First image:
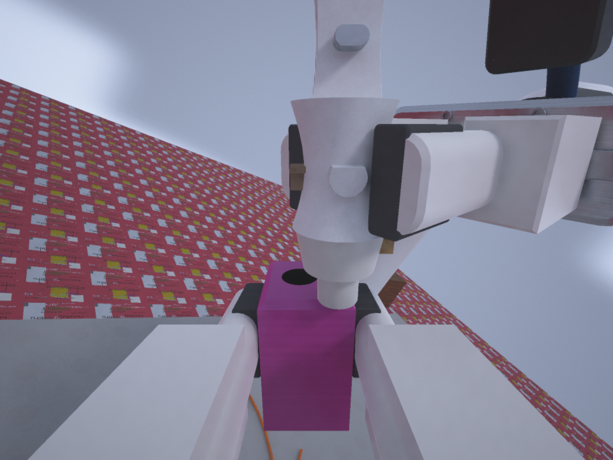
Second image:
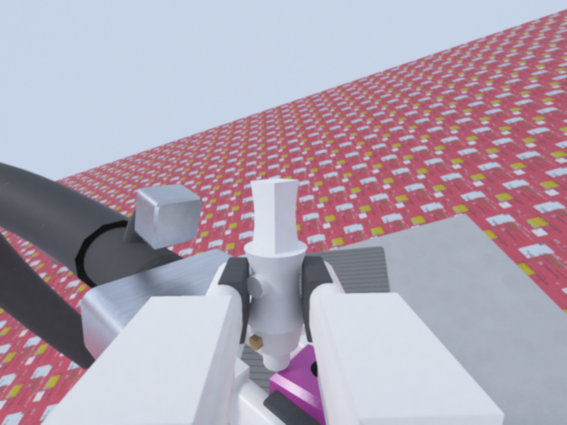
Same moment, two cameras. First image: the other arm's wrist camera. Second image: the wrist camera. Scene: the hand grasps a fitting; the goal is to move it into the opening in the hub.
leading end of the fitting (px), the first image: (337, 298)
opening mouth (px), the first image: (299, 276)
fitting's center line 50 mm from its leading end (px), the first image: (343, 117)
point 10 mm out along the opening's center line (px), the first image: (299, 249)
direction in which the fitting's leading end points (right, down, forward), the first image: [0.00, 0.95, 0.32]
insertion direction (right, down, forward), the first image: [0.00, 0.95, 0.32]
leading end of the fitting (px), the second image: (276, 361)
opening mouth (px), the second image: (325, 369)
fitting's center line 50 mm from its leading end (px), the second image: (275, 254)
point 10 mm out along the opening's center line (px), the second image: (325, 349)
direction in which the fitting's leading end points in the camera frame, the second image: [0.00, 0.98, 0.20]
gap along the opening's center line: 2.0 mm
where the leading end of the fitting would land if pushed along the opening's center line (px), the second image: (276, 365)
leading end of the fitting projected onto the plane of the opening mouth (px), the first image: (337, 304)

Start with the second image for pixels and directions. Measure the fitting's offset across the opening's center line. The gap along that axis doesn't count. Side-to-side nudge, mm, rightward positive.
21.4 mm

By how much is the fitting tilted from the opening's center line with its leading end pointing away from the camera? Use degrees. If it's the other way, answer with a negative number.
0.0
